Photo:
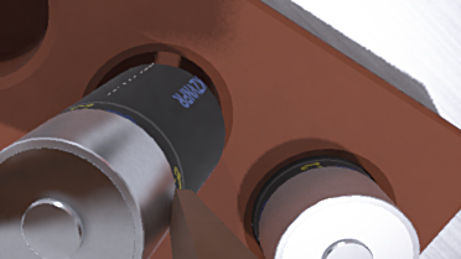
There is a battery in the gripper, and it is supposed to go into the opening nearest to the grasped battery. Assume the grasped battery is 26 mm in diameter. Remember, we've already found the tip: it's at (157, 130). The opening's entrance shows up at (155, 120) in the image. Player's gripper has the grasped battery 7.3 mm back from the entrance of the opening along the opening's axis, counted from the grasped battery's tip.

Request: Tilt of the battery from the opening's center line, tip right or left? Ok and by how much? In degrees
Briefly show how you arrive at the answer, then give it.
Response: Tip at (157, 130)
50 mm back along its center line: (54, 228)
If it were straight, that would be at (182, 238)
The difference has a component of 124.0 px left
At about 7.37 px/mm, that's 124.0 / 7.37 = 16.8 mm
Its tail end leans asin(16.8 / 50) = 20° that way, so its tip points right
Final answer: right, 20 degrees

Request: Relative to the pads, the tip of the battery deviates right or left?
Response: right

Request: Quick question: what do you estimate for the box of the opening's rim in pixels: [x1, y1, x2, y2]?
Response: [88, 53, 222, 182]

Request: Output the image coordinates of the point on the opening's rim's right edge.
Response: (221, 103)

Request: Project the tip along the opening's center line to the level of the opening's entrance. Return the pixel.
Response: (155, 120)
